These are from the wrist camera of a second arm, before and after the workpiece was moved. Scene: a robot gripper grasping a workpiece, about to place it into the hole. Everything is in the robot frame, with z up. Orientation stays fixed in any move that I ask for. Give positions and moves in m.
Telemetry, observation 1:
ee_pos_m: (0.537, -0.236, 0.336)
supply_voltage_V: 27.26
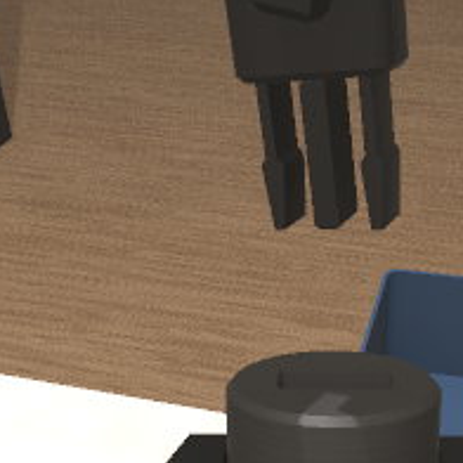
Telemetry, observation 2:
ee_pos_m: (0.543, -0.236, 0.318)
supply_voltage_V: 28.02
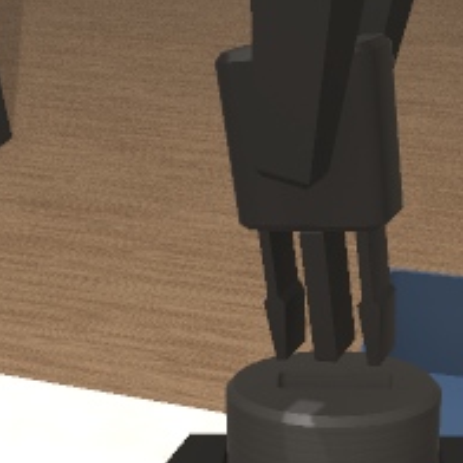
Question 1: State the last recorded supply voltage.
28.02 V
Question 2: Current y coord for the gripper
-0.236 m
